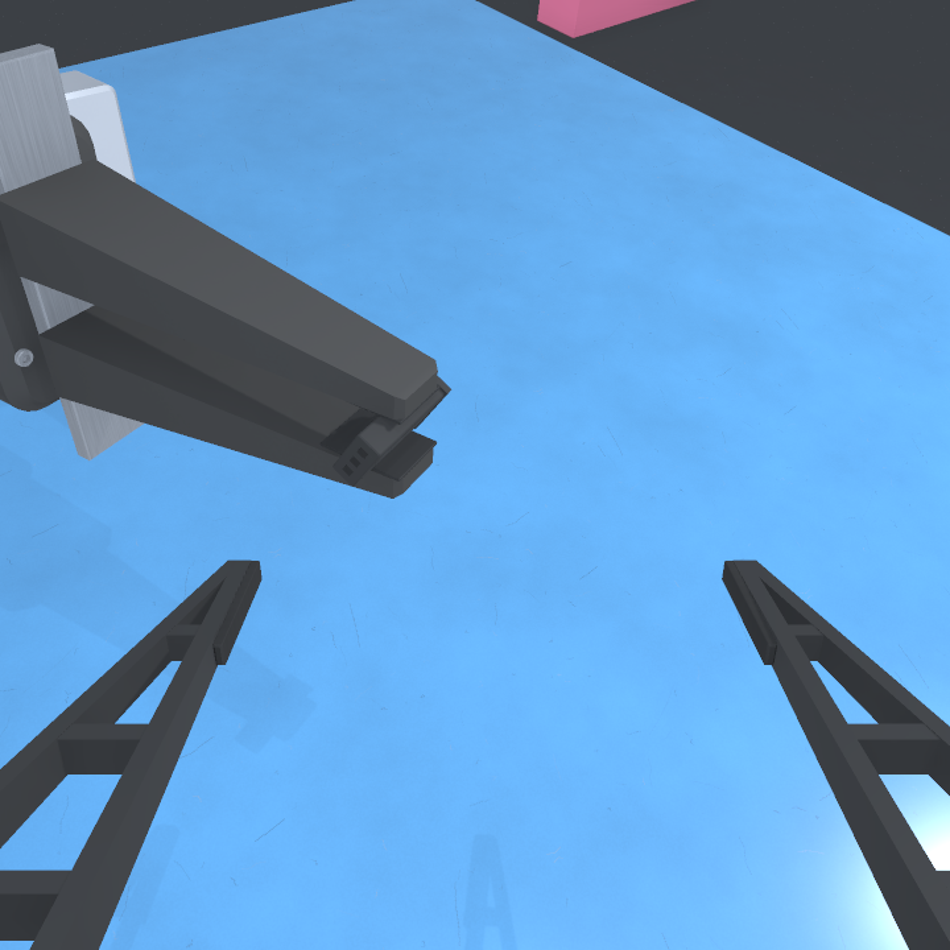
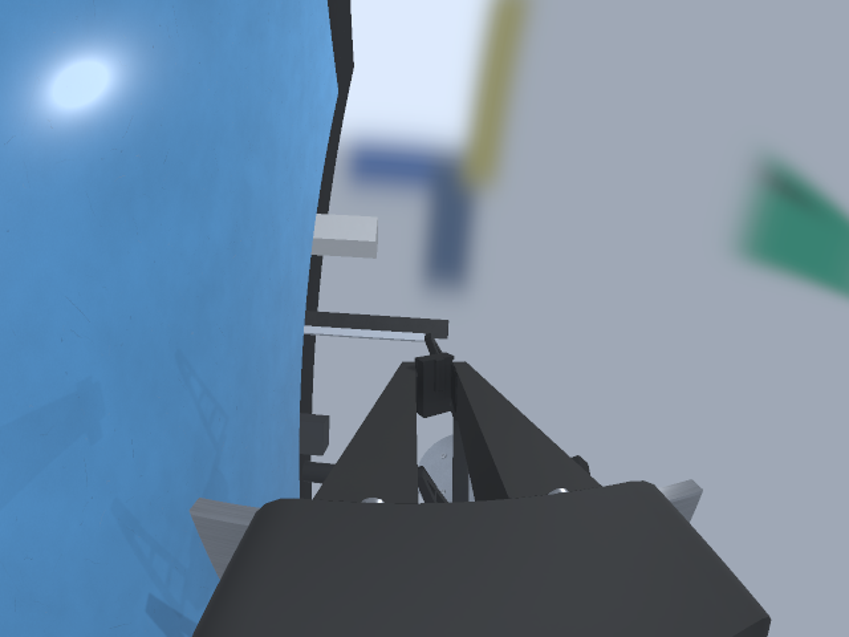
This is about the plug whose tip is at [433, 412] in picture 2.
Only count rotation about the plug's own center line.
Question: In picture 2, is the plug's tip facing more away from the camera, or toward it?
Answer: away
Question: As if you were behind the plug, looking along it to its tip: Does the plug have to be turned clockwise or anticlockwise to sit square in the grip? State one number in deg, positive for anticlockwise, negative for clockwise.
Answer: -30
